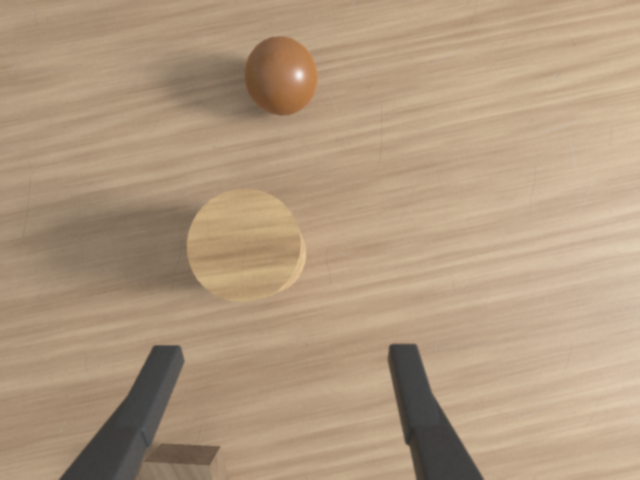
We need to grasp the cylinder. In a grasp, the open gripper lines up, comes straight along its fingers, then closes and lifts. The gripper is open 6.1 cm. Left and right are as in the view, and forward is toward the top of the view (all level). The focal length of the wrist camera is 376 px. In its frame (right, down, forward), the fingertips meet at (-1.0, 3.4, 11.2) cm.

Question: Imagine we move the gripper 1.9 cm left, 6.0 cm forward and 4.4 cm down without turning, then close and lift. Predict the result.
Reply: The fingers miss it, and close on air.

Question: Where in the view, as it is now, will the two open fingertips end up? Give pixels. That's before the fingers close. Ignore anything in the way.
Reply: (181, 191) and (322, 190)

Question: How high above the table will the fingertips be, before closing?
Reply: 6.9 cm
